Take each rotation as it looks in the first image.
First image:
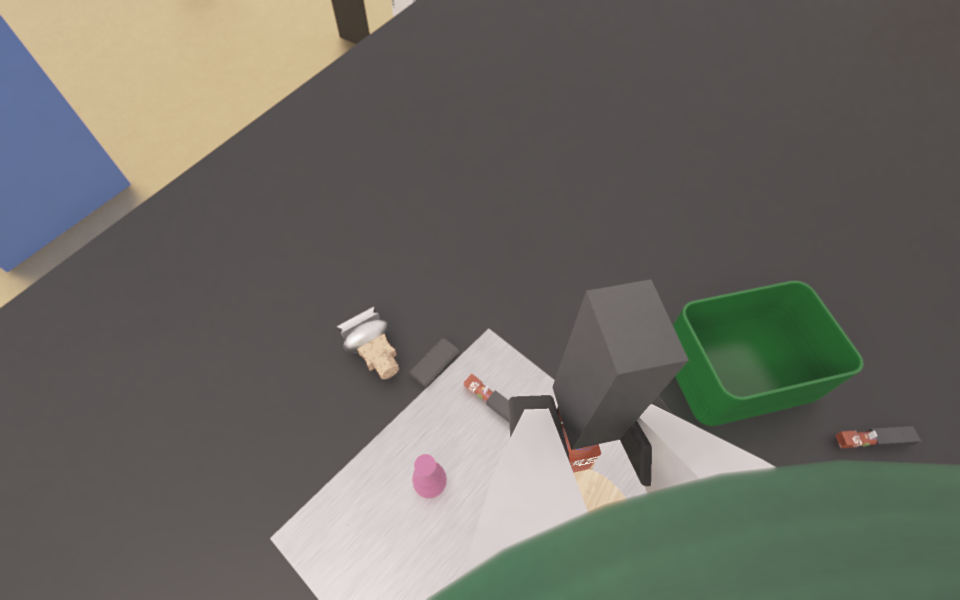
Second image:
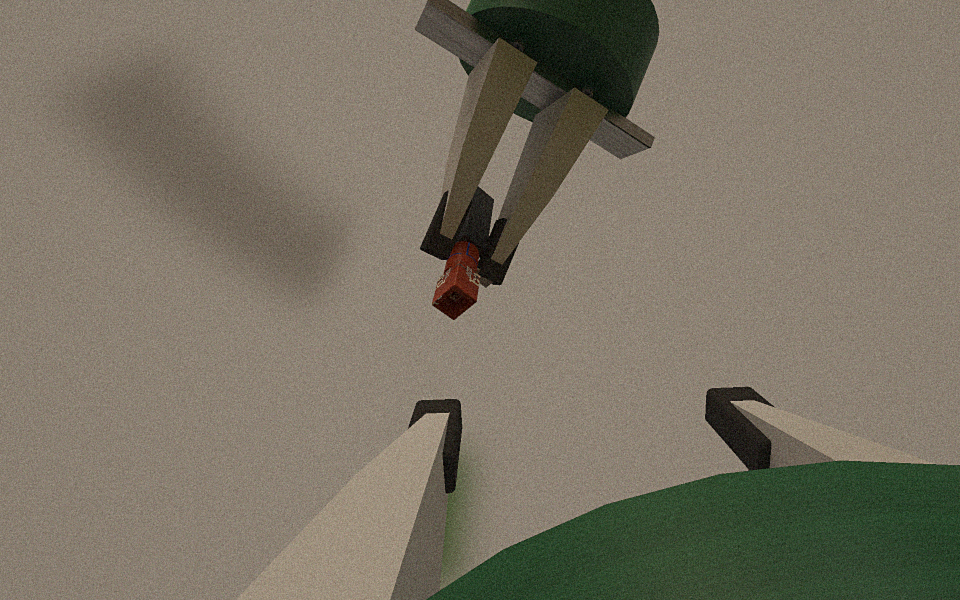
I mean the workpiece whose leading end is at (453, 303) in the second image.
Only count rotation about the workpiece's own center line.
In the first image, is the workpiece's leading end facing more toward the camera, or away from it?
Away
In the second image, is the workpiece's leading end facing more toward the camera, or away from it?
Toward
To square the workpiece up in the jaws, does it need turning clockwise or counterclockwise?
Clockwise
